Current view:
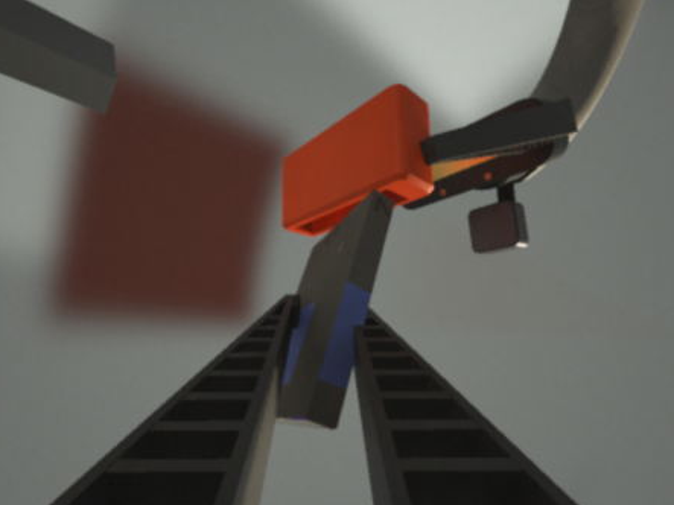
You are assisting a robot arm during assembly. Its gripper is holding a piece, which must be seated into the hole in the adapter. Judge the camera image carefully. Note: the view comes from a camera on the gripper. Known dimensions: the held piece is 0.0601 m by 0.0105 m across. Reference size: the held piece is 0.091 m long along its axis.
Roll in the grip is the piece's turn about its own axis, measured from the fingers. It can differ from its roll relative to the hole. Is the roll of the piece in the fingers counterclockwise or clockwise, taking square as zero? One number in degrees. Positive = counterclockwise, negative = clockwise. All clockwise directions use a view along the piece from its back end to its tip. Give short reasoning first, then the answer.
Across its tip, its midline runs from (340, 222) to (356, 231)
Square in the fingers, that would run from (339, 224) to (357, 229)
So it's rolled about 27° clockwise
Answer: -27
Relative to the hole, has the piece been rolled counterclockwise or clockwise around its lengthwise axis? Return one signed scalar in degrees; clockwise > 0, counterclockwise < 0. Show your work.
Across its tip, its midline runs from (340, 222) to (356, 231)
Matched to the hole, that would run from (342, 221) to (354, 232)
So it's rolled about 17° counterclockwise
Answer: -17
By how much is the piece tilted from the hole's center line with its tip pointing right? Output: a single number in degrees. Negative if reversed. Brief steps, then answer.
Tip at (348, 226)
50 mm back along its center line: (318, 321)
If it were straight, that would be at (350, 333)
The difference has a component of 30.9 px left
At about 2.32 px/mm, that's 30.9 / 2.32 = 13.3 mm
Its back end leans asin(13.3 / 50) = 15° that way, so its tip points right
Answer: +15
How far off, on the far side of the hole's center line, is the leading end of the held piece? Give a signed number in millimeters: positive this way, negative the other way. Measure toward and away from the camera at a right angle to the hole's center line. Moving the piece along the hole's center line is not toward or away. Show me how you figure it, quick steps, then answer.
Tip at (348, 226), hole at (343, 216)
Gap along the axis ≈ 6.1 mm
Pushed straight in, it lands at (348, 214)
Its miss has a component of 1.6 px toward the camera
Scale that way ≈ 0.77 px/mm
Offset = 1.6 / 0.77 = 2.1 mm
Answer: -2.1
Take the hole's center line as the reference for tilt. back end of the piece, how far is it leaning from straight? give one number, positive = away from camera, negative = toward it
-19°
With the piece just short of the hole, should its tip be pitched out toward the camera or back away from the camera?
Out toward the camera
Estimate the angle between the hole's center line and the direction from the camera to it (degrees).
69°
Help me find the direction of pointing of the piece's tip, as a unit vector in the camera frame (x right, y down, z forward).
[0.28, -0.86, 0.43]
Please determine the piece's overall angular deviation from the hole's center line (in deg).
24°
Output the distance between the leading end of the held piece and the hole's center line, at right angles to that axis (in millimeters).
3.0 mm
